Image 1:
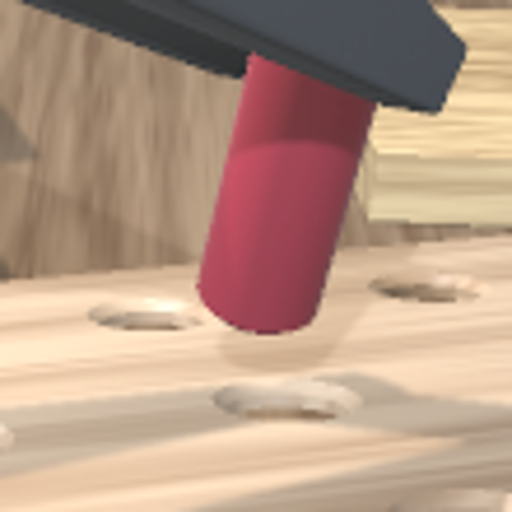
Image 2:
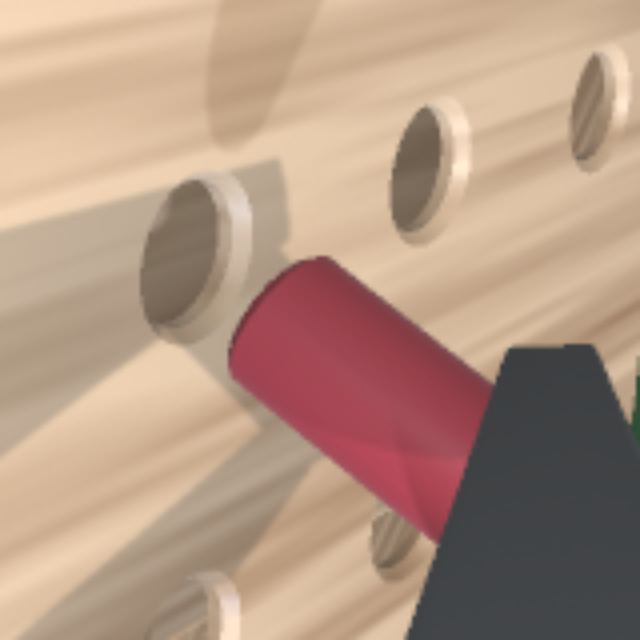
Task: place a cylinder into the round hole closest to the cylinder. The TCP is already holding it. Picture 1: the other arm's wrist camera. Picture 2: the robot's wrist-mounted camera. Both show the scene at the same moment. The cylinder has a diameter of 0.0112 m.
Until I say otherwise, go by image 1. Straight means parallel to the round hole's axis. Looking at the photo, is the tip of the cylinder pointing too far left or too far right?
It's pointing too far left.
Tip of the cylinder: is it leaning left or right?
Left.
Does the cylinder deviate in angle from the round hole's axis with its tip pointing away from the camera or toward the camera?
away
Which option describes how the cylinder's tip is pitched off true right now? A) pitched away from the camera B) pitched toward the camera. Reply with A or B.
A
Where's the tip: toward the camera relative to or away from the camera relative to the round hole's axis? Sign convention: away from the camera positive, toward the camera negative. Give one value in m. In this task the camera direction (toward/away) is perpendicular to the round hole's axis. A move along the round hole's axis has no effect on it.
-0.002
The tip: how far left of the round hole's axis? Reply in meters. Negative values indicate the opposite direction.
0.003
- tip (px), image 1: (255, 302)
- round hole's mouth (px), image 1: (287, 399)
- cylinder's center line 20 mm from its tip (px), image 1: (304, 115)
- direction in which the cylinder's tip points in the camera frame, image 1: [-0.13, 0.77, 0.62]
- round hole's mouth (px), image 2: (198, 257)
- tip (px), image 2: (273, 311)
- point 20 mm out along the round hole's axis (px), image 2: (423, 319)
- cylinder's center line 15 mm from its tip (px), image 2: (433, 439)
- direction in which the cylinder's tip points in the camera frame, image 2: [-0.78, -0.53, 0.34]
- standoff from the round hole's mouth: 0.010 m
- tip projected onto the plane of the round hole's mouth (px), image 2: (166, 280)
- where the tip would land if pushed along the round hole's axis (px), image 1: (253, 406)
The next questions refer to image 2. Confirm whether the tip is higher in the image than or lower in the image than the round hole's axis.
lower
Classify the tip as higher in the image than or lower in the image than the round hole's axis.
lower
